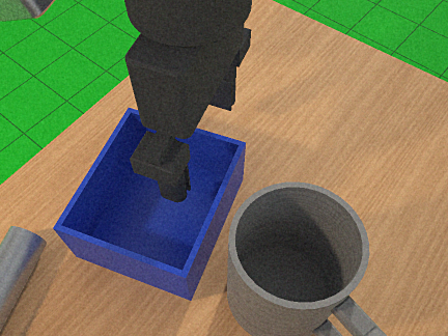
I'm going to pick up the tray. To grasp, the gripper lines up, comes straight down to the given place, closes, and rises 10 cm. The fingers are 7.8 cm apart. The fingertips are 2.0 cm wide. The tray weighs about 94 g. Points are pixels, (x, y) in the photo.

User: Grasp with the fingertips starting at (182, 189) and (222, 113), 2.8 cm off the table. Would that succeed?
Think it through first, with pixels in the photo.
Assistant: Way in: clear.
The fingers overlap it by 2.1 cm from their tips.
Width at the pads: 0.3 cm
Once gripped, the pads press on it head-on.
Weight: about 94 g
Center of mass: (159, 205), 5.5 cm horizontally from the middle of where it's gripped
The pads can hold that.
Answer: Yes
